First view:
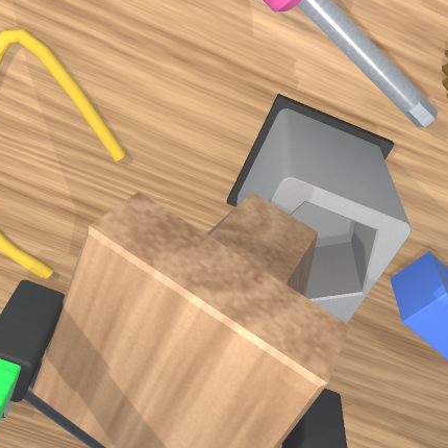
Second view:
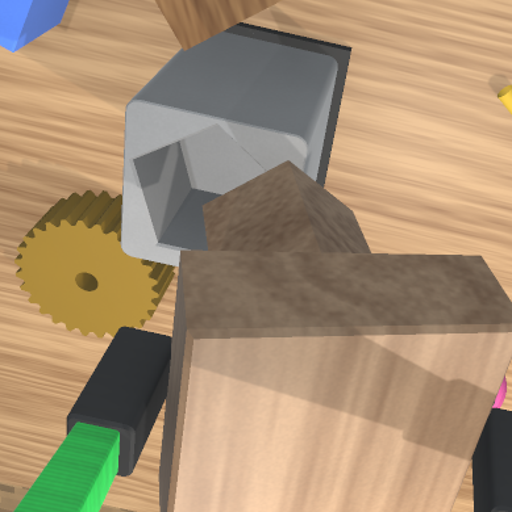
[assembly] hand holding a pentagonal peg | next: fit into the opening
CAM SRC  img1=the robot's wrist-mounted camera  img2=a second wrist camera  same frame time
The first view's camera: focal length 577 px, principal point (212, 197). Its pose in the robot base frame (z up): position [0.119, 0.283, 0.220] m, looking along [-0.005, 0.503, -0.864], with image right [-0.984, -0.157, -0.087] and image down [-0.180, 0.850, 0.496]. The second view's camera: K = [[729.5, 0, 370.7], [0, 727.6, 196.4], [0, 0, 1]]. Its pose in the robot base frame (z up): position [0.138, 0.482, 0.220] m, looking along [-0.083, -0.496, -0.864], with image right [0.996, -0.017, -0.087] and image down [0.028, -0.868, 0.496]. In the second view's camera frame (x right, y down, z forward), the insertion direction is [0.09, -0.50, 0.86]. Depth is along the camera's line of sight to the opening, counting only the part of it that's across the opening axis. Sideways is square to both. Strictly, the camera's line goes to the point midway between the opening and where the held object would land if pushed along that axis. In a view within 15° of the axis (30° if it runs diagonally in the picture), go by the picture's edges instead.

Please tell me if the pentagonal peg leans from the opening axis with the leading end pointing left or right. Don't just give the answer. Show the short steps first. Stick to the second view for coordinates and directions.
Leading end at (276, 229)
50 mm back along its center line: (316, 372)
If it were straight, that would be at (224, 369)
The difference has a component of 85.1 px right
At about 5.2 px/mm, that's 85.1 / 5.2 = 16.4 mm
Its back end leans asin(16.4 / 50) = 19° that way, so its leading end points left
Answer: left
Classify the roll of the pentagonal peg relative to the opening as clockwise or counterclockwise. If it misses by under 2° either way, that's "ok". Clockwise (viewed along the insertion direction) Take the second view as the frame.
ok
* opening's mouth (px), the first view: (316, 257)
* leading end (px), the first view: (263, 250)
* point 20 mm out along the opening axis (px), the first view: (321, 296)
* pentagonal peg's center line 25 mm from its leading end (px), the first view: (233, 289)
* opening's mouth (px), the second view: (208, 200)
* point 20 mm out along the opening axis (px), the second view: (184, 243)
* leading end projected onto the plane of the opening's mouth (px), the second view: (281, 215)
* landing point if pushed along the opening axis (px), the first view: (263, 238)
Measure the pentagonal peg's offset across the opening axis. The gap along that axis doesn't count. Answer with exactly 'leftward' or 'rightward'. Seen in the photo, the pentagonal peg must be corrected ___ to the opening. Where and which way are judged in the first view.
rightward
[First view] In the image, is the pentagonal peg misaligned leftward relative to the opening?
Yes
